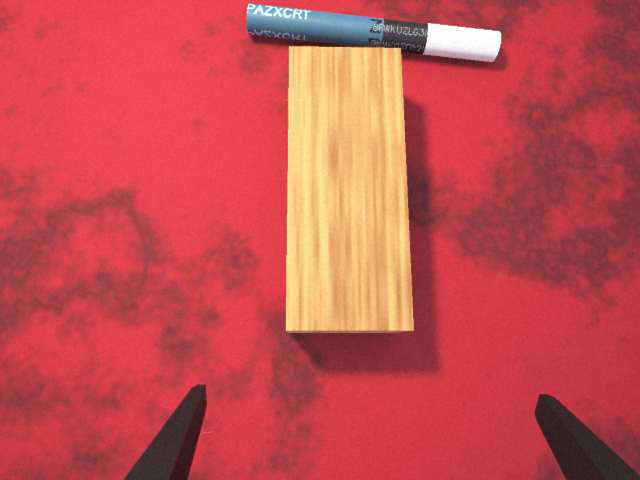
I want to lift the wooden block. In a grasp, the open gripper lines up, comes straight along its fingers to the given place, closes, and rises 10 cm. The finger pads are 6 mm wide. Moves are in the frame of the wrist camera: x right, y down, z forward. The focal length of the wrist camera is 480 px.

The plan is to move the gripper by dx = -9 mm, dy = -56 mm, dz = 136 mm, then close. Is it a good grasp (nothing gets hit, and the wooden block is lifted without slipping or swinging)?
No

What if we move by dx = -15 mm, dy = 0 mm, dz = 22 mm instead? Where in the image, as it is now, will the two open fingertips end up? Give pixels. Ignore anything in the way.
(168, 366) and (440, 374)

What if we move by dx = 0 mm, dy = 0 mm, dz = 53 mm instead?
(245, 340) and (462, 347)
